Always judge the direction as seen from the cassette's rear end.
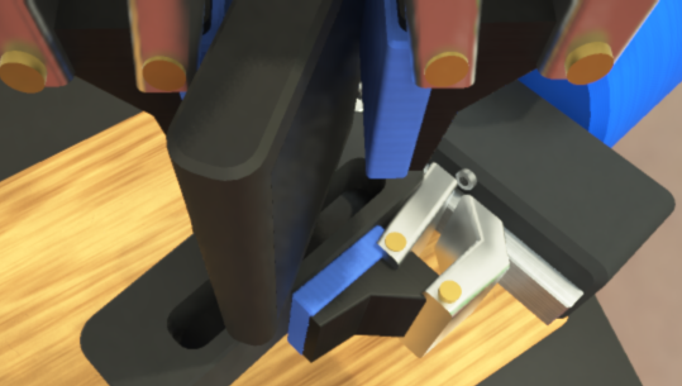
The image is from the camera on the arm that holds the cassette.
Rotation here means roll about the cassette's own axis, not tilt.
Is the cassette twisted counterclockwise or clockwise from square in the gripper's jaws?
clockwise

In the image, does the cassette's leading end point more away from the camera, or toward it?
away

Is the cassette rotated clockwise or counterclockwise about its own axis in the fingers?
clockwise
